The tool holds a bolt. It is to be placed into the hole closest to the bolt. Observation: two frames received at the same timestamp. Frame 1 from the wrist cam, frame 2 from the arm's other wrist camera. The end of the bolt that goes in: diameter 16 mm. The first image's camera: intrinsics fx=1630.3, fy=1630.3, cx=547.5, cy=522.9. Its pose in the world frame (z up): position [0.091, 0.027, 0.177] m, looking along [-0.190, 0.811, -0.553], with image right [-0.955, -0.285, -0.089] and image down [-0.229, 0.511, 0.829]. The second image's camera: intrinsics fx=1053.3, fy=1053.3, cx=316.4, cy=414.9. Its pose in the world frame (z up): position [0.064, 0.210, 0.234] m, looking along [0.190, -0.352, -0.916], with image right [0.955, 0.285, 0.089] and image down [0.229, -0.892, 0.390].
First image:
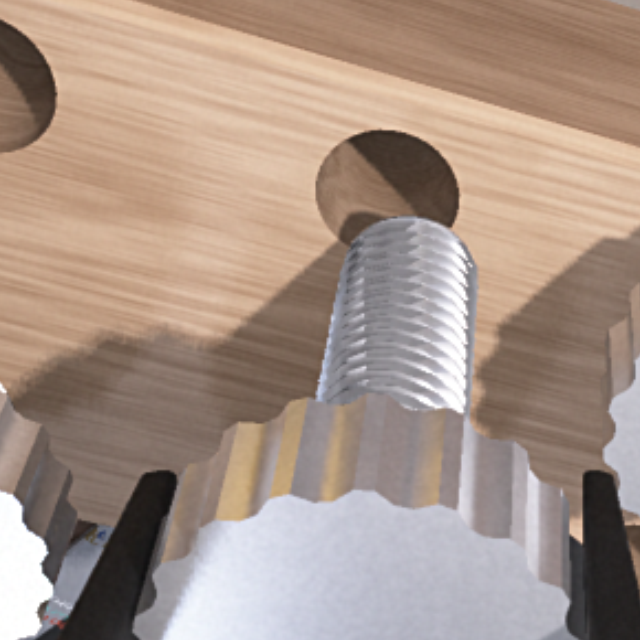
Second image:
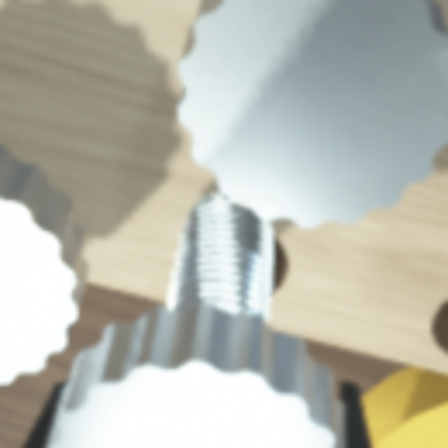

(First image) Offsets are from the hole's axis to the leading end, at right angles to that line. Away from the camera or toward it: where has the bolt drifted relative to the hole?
Away from it
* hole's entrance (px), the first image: (387, 196)
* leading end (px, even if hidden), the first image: (410, 272)
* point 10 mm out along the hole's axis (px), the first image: (380, 240)
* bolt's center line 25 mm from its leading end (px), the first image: (394, 398)
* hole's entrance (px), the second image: (244, 264)
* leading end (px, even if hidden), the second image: (228, 231)
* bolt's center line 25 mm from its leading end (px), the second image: (218, 311)
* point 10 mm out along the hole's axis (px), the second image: (241, 294)
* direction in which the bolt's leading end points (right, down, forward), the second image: [0.00, -0.64, 0.77]
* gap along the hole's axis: 2.6 mm
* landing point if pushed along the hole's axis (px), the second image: (229, 223)
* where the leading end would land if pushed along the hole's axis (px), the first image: (411, 261)
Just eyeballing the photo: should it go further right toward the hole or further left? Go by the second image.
It should go further right.
